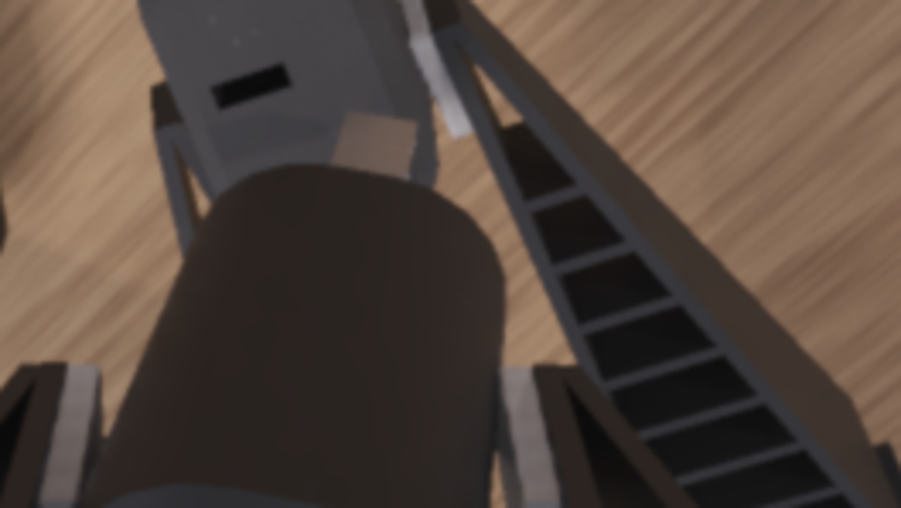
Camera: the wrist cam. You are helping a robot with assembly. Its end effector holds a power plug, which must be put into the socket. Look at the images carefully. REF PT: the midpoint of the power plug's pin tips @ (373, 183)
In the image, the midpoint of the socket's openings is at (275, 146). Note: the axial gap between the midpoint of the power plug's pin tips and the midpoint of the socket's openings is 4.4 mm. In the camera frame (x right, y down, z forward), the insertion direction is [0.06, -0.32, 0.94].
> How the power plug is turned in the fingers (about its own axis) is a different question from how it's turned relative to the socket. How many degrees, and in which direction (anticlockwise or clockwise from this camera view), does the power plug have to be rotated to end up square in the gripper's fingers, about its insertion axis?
6°, anticlockwise

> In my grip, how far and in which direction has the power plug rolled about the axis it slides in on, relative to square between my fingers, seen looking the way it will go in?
6° clockwise

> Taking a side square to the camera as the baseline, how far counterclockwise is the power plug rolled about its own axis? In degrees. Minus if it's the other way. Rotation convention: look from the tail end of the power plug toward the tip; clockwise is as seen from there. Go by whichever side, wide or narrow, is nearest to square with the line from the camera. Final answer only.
5

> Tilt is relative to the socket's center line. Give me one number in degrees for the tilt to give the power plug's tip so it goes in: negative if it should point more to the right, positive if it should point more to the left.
+7°

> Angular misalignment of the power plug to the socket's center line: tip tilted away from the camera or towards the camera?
towards

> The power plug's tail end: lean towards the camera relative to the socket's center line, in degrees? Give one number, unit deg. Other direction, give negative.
-3

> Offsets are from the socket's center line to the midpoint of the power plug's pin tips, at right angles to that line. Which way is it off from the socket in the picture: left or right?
Right

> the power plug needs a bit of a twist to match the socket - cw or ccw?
ccw

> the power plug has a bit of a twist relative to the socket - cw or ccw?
cw

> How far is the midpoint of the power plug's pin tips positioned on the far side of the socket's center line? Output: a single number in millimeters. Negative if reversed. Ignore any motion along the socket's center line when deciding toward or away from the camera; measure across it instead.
1.3

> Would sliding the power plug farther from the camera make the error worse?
Yes

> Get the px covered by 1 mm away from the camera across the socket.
9.8

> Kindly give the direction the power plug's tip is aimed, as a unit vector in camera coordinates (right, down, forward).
[0.19, -0.37, 0.91]

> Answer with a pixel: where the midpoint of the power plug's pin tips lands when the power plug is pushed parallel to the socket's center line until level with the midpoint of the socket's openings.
(372, 163)
